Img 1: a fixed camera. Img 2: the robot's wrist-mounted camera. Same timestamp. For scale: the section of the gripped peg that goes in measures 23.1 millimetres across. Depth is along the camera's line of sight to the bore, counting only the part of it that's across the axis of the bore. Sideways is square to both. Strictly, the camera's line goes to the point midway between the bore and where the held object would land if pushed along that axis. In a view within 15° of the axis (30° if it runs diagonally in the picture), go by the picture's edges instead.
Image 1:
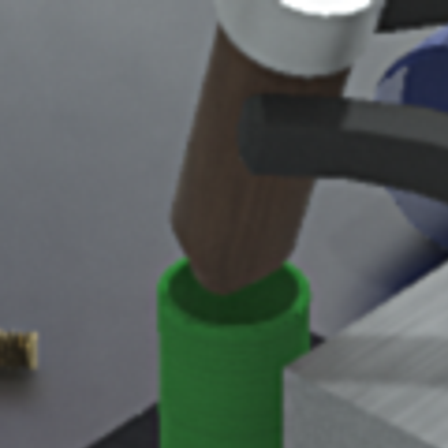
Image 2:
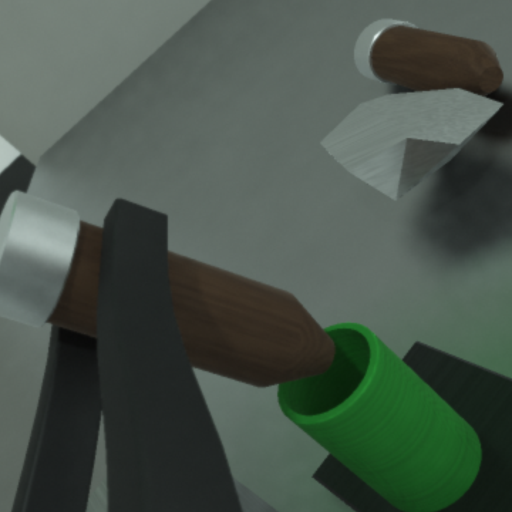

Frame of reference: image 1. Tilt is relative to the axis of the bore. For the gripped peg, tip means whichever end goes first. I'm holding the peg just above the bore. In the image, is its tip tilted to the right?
No

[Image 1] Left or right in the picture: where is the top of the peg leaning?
Right
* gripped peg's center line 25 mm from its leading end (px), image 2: [229, 325]

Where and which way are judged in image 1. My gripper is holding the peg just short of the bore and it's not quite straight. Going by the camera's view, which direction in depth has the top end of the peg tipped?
Toward the camera

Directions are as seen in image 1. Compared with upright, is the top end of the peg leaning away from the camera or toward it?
toward
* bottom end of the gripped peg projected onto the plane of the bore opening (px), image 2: [329, 361]
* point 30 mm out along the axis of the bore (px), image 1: [233, 139]
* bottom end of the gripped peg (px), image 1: [220, 274]
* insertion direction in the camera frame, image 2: [0.72, 0.59, 0.36]

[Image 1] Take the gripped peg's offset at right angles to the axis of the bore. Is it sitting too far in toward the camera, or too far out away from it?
Too far out away from it

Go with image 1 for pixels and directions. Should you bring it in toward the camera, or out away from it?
In toward the camera
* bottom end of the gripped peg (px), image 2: [323, 355]
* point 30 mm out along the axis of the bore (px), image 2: [241, 296]
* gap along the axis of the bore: 2 mm
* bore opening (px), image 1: [233, 288]
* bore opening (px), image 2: [324, 370]

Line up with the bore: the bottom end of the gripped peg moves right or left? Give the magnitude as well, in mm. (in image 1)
3 mm right
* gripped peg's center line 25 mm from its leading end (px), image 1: [245, 183]
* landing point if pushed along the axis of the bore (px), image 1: [220, 285]

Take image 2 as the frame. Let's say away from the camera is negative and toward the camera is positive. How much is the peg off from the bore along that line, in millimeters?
-1 mm

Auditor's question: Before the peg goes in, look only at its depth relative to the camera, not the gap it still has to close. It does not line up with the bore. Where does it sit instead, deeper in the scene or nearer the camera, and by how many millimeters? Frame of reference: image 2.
Deeper in the scene, 1 mm
